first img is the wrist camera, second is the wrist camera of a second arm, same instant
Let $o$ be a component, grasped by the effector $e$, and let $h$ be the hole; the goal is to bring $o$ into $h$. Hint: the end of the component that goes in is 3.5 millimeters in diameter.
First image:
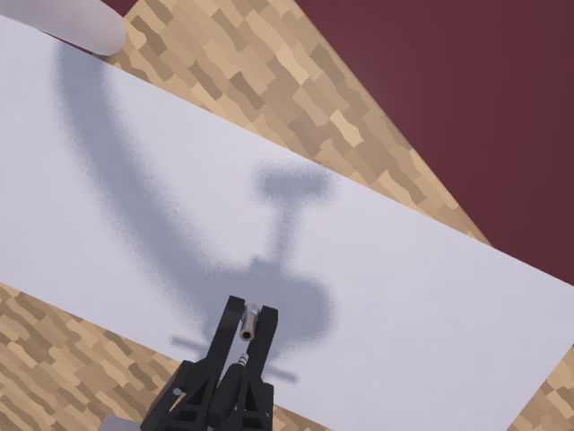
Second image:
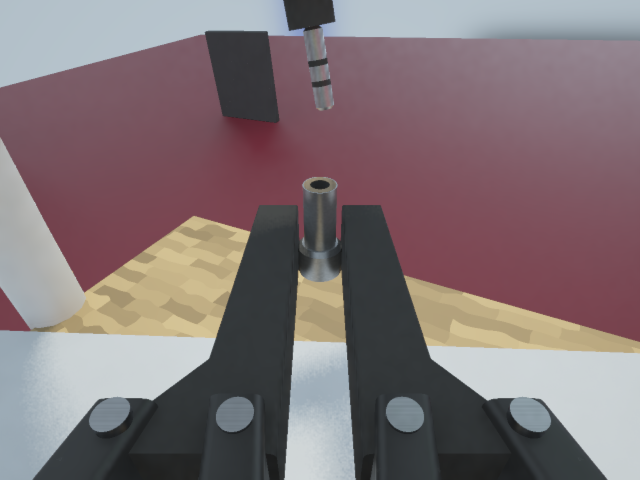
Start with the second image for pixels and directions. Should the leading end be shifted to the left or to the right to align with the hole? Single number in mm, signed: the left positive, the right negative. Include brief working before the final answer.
Leading end at [325, 108], hole at [319, 184]
Gap along the axis ≈ 16.0 mm
Pushed straight in, it lands at [324, 183]
Its miss has a component of 4.9 px to the right
Scale that way ≈ 4.7 px/mm
Offset = 4.9 / 4.7 = 1.0 mm
Answer: +1.0

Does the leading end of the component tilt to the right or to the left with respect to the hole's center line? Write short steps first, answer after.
Leading end at [325, 108]
10 mm back along its center line: [316, 51]
If it were straight, that would be at [325, 51]
The difference has a component of 9.8 px to the left
At about 5.66 px/mm, that's 9.8 / 5.66 = 1.7 mm
Its back end leans asin(1.7 / 10) = 10° that way, so its leading end points to the right
Answer: Right

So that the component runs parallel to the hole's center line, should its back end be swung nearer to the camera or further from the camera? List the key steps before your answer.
If it were straight, the component would be seen about 72° from end-on
It's seen about 81° from end-on
Its back end leans 81 - 72 = 9° further from the camera, so its leading end points nearer to the camera
Answer: Nearer

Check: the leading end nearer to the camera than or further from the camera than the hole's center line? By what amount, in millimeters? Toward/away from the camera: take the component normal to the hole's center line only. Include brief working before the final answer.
The second image: leading end at [325, 108], hole at [319, 184]
The first image: leading end at [245, 356], hole at [246, 335]
Let g be the gap along the axis, d the offset away from the second image's camera, and s the offset to the right in the second image
s ≈ 1.0 mm
In the second image it looks 14.3 mm out along the axis: 0.88 g + 0.47 d = 14.3
In the first image it looks 8.9 mm out along the axis: 0.58 g - 0.81 d + 0.12 s = 8.9
Solving: g = 15.9 mm, d = 0.6 mm
Answer: 0.6 mm further
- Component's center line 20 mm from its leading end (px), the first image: [233, 380]
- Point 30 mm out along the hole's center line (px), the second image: [319, 26]
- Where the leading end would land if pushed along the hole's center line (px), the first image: [248, 335]
